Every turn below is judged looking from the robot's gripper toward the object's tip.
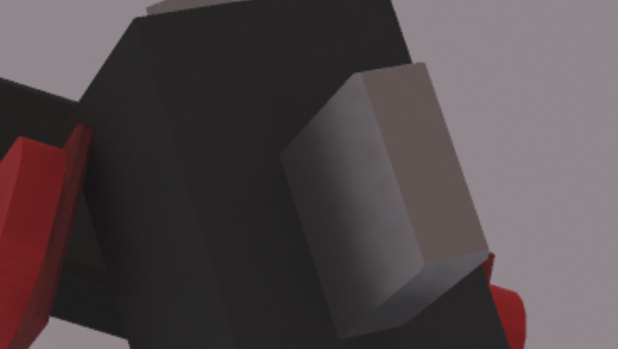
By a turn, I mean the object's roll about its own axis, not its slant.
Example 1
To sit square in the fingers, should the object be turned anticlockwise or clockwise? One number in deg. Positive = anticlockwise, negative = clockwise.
30
